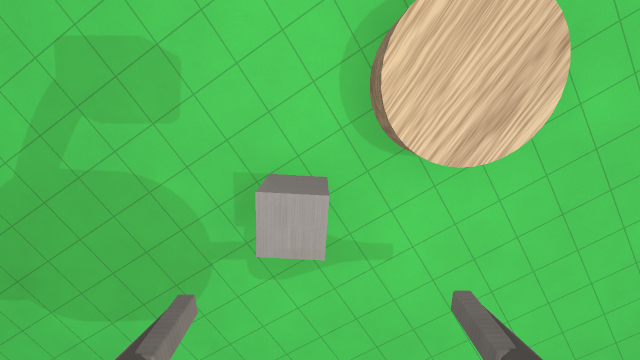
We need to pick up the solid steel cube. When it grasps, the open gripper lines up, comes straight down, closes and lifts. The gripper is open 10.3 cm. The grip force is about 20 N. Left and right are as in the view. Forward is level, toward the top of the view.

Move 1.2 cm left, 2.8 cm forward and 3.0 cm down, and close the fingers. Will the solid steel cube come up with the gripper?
Yes
